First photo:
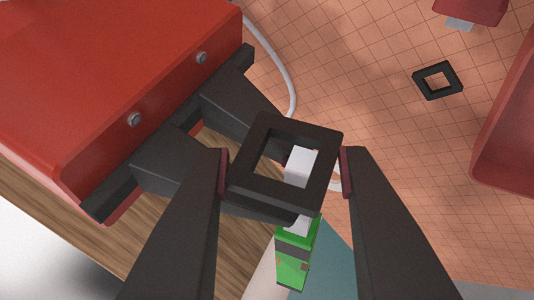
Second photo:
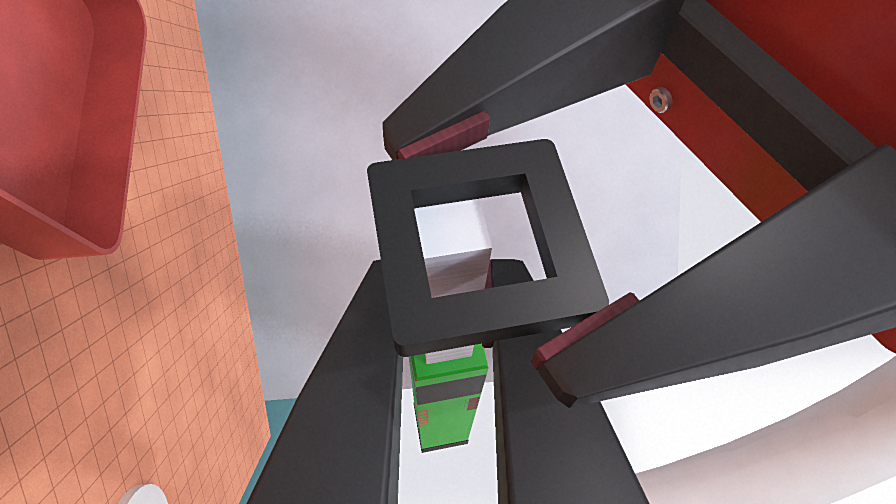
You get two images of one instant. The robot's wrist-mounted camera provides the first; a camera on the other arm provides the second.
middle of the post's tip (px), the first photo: (304,162)
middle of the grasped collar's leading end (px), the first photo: (286,164)
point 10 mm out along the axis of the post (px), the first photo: (306,143)
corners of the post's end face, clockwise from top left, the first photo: (294,145), (325,153), (315,180), (283,170)
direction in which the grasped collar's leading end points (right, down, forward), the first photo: [0.05, 0.56, 0.83]
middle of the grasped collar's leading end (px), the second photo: (478,248)
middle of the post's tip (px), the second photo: (451,223)
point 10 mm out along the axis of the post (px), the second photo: (453,183)
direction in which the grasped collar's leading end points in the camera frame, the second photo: [-0.03, 0.47, 0.88]
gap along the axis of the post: 0.3 mm
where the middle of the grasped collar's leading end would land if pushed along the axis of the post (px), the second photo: (478,249)
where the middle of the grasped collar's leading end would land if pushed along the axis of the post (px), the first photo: (286,165)

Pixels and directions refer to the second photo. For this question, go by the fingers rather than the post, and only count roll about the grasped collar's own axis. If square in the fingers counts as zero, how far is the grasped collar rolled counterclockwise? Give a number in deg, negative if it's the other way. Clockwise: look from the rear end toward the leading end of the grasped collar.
-20

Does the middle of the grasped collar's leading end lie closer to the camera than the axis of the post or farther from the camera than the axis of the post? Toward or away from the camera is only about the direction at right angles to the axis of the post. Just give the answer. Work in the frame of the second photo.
closer

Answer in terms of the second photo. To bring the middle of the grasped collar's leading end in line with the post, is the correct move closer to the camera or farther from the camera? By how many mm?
3.9 mm farther

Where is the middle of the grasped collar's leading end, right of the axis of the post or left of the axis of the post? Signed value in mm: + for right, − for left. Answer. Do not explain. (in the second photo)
4.3

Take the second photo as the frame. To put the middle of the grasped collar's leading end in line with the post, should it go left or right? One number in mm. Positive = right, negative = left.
-4.3
